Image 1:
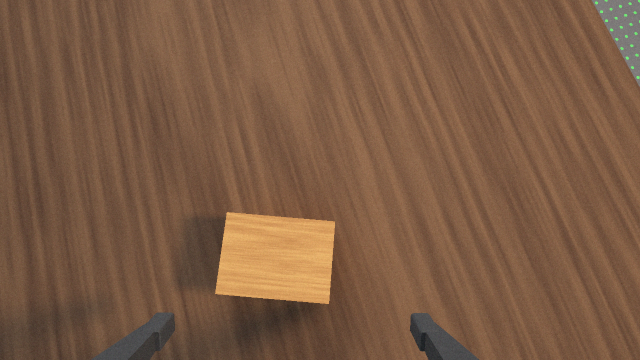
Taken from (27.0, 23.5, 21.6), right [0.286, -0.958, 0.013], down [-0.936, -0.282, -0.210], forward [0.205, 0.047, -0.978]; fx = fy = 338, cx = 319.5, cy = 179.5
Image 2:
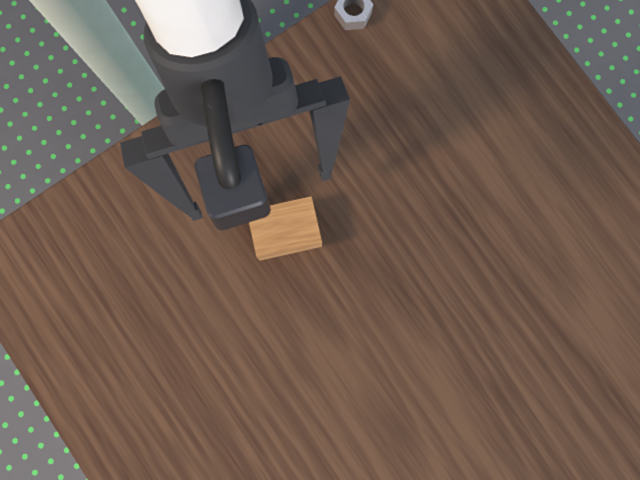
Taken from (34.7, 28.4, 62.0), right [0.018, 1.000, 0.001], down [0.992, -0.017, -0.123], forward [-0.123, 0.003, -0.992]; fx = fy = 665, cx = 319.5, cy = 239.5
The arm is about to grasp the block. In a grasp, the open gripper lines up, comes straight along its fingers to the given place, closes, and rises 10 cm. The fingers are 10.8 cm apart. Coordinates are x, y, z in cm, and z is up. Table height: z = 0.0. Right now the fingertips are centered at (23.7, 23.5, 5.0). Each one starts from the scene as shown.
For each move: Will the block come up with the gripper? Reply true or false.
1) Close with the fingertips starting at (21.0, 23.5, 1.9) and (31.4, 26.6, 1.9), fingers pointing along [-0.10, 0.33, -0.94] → true
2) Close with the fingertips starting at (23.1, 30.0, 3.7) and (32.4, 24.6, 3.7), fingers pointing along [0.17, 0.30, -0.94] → false
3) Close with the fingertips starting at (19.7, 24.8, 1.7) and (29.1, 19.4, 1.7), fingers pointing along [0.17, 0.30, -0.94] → false
